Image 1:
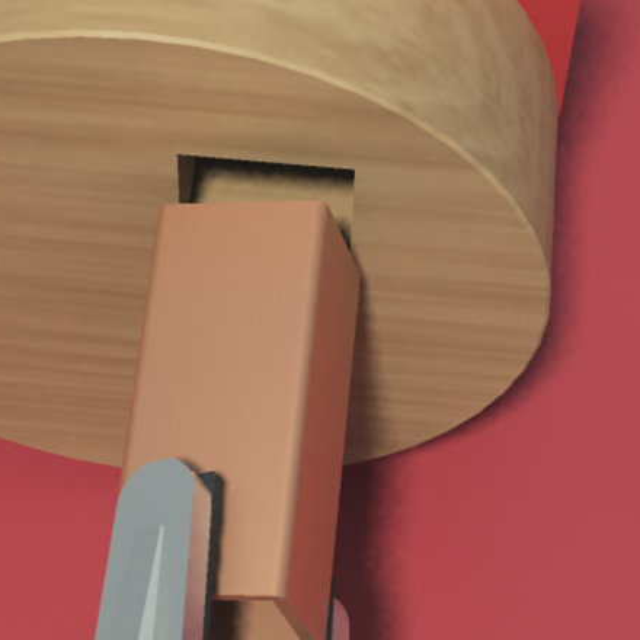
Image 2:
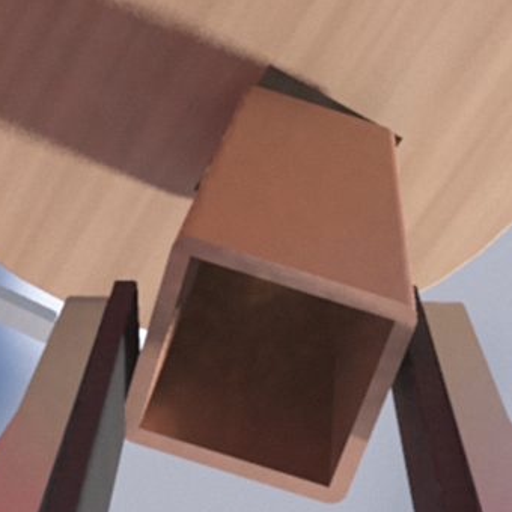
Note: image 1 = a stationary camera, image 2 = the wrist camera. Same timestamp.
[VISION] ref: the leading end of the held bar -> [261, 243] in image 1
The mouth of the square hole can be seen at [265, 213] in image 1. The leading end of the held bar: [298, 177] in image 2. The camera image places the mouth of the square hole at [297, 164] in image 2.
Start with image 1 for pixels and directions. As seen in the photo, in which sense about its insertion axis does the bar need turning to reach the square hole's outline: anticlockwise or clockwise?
clockwise
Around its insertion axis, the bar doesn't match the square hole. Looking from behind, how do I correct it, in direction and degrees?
Clockwise by 14°
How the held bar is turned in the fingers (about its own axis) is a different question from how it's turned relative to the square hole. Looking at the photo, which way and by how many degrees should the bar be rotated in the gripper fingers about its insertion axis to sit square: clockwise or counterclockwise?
counterclockwise, 16°
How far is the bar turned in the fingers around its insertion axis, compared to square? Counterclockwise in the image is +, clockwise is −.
-16°
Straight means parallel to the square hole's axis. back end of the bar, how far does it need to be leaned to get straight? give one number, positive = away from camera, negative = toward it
-7°
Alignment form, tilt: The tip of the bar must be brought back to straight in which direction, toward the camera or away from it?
The tip must be brought back 7° away from the camera.
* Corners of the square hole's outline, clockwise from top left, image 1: [176, 154], [355, 169], [349, 268], [181, 253]
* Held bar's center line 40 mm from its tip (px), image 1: [222, 568]
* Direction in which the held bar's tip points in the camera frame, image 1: [0.10, -0.88, 0.47]
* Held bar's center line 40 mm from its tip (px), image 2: [269, 335]
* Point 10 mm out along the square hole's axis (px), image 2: [300, 195]
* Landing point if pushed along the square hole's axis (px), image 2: [297, 164]
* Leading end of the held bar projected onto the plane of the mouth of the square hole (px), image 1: [265, 213]
